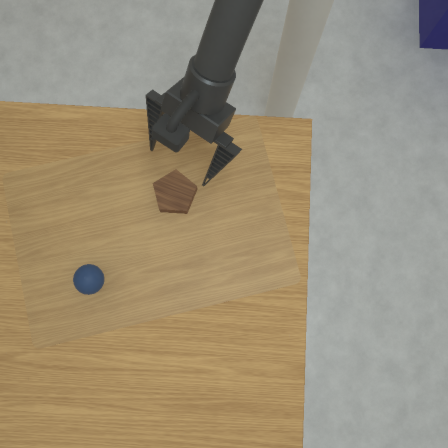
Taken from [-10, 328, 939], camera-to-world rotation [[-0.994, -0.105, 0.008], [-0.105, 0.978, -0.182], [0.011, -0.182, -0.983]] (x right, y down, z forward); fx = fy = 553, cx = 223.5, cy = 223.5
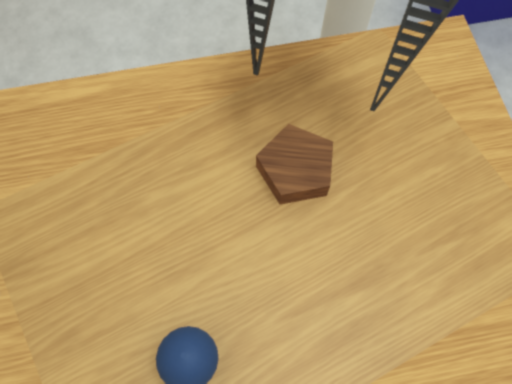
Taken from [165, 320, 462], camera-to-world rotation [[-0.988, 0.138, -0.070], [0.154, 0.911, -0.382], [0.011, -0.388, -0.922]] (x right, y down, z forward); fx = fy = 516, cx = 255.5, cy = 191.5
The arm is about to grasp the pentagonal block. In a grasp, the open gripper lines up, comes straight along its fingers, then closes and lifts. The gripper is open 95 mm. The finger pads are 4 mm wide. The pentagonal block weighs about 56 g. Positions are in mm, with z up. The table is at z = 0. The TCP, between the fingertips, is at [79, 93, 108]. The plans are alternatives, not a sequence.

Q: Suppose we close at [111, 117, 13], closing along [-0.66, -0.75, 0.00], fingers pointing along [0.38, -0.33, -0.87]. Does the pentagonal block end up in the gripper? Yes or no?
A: No

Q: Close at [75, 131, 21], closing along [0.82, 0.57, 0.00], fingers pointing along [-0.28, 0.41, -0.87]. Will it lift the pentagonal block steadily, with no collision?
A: No

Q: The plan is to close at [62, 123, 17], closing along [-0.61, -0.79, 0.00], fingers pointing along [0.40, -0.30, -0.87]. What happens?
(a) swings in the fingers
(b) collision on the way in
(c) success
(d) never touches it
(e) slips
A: e

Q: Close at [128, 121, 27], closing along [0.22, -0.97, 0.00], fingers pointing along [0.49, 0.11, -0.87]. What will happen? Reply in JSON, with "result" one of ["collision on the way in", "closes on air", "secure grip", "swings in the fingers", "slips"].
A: {"result": "closes on air"}

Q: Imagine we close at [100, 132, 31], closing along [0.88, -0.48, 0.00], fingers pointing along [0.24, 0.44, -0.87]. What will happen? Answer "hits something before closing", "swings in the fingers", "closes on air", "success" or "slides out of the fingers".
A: closes on air

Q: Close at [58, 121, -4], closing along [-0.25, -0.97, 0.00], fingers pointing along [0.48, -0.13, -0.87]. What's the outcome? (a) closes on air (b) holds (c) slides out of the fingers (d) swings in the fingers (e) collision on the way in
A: e

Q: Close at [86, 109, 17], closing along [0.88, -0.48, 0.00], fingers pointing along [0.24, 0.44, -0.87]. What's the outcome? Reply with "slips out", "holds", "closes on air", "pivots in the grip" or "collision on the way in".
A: holds

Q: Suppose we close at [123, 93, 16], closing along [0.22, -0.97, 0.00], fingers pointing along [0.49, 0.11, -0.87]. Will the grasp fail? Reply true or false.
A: true

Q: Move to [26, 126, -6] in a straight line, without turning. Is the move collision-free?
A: No
